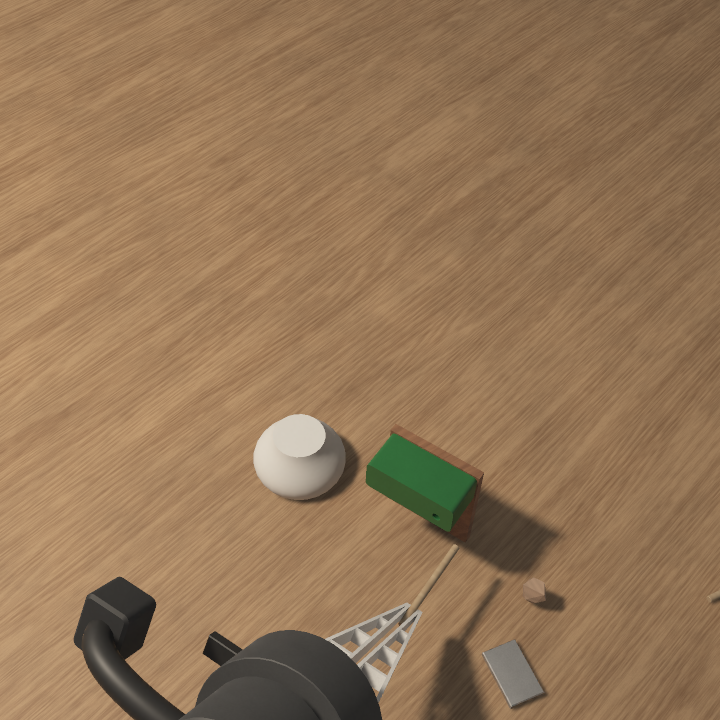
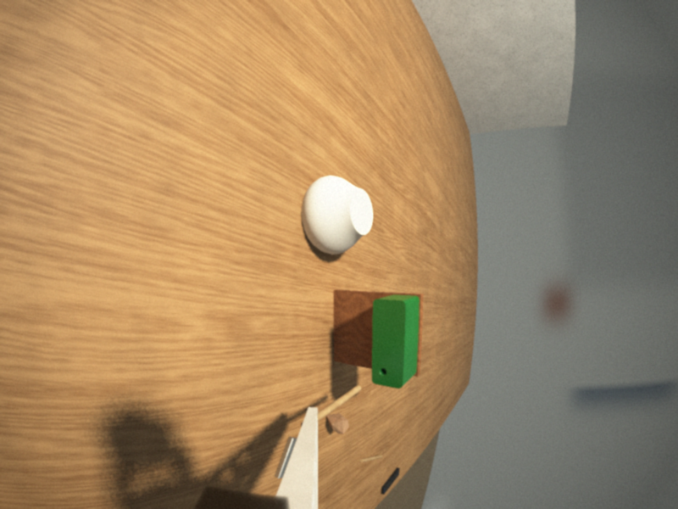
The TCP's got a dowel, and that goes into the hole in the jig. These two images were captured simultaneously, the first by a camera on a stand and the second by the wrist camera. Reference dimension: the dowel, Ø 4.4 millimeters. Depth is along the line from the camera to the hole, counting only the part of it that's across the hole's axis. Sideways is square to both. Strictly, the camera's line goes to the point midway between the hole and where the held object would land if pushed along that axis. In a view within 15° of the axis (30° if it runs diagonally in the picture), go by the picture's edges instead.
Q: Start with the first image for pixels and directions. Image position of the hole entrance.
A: [436, 517]

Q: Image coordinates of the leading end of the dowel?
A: [456, 546]

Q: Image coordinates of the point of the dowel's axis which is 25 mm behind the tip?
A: [434, 578]

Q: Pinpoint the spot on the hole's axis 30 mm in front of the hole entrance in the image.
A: [408, 555]

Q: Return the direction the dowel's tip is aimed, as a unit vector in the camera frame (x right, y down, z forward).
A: [0.55, -0.62, 0.56]

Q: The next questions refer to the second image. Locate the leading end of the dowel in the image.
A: [358, 387]

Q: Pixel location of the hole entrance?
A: [383, 371]

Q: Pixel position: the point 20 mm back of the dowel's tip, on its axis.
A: [343, 398]

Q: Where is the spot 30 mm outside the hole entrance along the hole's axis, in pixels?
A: [360, 388]

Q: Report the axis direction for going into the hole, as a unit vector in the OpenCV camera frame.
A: [0.56, 0.02, 0.83]

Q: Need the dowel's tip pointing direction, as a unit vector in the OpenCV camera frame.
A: [0.54, 0.02, 0.84]

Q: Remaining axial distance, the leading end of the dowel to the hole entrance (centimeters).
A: 0.0 cm

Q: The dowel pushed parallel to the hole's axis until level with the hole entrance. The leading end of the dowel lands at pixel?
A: [358, 387]

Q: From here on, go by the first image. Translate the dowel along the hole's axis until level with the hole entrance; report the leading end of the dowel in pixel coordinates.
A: [456, 546]

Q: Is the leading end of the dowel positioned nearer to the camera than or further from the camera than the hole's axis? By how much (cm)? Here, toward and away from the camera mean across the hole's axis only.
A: 1.4 cm further
